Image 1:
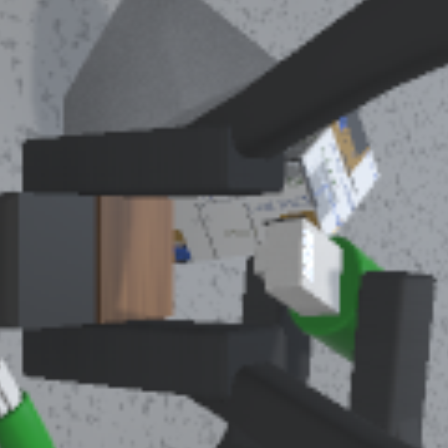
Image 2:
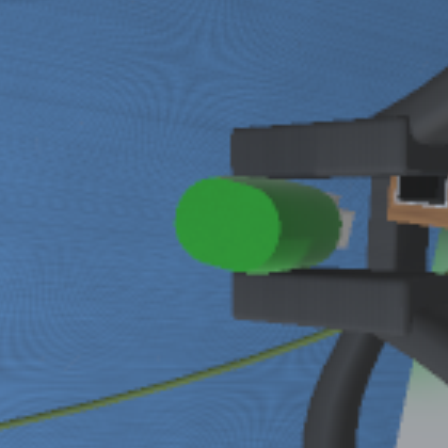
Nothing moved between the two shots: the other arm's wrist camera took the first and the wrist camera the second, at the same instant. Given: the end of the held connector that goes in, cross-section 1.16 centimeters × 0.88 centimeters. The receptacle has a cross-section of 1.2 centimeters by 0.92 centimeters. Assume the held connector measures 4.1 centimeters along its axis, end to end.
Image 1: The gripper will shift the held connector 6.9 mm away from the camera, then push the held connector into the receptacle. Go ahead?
No. Tilt the held connector's rear end 20 deg up in the image and 3 deg toward the camera, pivoting on its tip. Turn it 8 deg counterclockwise, as seen from its rear end. Then make that move, and slide it straight in.
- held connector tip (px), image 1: (283, 253)
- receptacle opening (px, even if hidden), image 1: (130, 257)
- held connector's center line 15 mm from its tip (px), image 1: (323, 283)
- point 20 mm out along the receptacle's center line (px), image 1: (208, 255)
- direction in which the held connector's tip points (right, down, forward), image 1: [-0.58, -0.35, -0.74]
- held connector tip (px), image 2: (321, 222)
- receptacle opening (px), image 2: (422, 186)
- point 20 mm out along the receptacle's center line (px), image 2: (363, 185)
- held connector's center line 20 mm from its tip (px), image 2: (281, 223)
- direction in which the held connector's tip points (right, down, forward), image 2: [0.34, 0.03, 0.94]
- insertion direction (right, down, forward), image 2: [0.65, 0.02, 0.76]
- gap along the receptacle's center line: 31.2 mm
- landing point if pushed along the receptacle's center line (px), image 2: (418, 219)
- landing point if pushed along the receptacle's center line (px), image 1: (168, 255)
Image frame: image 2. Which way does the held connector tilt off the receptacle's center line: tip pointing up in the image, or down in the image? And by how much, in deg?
1 deg down
